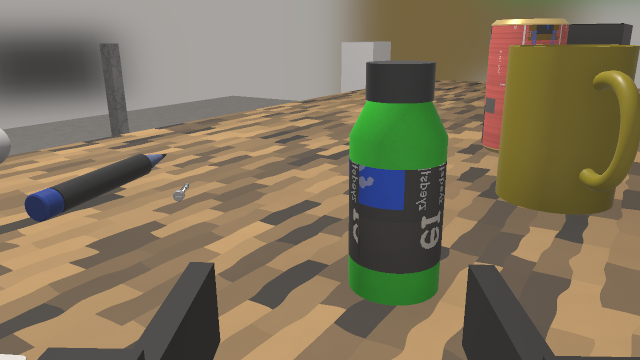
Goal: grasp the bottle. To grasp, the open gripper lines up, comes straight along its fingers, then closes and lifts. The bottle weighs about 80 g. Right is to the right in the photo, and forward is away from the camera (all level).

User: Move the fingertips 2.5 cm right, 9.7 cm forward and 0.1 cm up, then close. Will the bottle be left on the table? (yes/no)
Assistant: no

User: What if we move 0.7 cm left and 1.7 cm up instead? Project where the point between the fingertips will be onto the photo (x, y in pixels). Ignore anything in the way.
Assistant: (313, 241)

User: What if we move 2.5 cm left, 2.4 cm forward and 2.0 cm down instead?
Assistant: (256, 318)

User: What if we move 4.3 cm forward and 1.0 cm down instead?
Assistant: (335, 262)

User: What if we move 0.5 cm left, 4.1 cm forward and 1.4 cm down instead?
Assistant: (319, 274)

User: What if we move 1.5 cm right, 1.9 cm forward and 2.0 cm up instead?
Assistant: (388, 202)
